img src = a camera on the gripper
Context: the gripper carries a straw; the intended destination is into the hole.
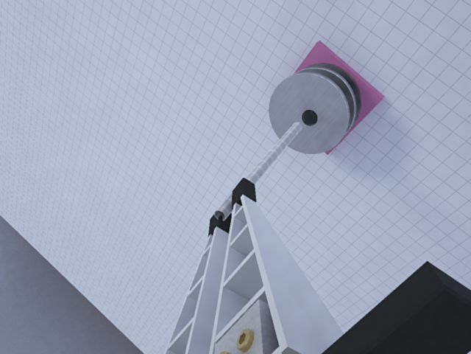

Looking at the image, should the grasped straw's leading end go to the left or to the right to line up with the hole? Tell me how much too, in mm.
3.5 mm right
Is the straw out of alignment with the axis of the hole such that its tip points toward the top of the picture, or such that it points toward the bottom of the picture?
Up
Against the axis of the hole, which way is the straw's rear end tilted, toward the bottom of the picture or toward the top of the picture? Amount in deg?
4° down
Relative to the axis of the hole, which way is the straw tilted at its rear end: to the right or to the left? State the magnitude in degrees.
2° right
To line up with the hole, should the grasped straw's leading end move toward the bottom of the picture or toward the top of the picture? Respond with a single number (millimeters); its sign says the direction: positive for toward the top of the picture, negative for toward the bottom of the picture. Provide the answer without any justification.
2.6
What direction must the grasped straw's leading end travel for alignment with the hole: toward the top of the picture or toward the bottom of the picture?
Up
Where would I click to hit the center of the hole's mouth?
[309, 117]
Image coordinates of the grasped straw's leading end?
[297, 126]
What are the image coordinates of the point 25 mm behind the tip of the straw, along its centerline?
[283, 142]
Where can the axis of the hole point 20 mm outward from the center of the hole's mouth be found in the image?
[298, 127]
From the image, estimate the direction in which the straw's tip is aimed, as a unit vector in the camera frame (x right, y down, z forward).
[0.46, -0.49, 0.74]
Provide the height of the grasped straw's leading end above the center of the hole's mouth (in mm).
11.6
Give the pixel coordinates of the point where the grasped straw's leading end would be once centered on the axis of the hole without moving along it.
[303, 123]
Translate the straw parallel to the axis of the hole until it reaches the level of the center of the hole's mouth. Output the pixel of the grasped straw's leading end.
[304, 120]
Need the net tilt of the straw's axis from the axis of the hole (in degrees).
5
